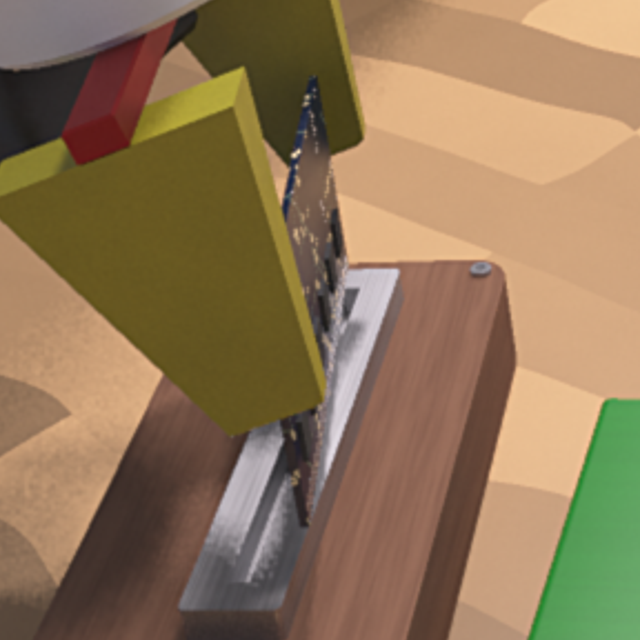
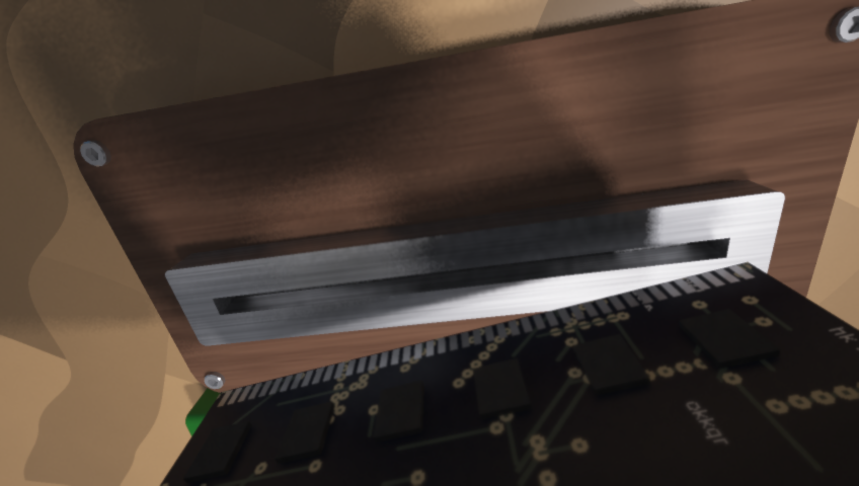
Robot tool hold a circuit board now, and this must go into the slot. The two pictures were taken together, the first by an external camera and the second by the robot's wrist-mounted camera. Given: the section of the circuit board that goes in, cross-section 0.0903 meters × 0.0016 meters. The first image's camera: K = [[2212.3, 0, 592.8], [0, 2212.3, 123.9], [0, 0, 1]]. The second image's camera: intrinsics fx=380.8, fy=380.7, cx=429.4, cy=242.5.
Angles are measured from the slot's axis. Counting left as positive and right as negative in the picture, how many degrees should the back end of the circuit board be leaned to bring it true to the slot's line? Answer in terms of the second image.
2°
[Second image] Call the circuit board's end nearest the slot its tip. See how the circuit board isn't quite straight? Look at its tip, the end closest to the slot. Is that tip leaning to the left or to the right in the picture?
Left
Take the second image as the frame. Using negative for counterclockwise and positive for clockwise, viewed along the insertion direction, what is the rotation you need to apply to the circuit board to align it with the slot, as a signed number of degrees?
+8°
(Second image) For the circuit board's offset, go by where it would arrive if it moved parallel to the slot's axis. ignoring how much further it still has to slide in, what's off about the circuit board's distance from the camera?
it's too far
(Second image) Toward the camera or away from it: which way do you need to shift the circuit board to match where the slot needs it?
Toward
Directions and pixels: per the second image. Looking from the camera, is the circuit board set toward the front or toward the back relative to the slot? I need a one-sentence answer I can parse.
It is set toward the back.
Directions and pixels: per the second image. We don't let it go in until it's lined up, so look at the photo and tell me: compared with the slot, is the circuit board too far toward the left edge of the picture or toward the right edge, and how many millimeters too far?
Toward the right edge, 1.0 mm
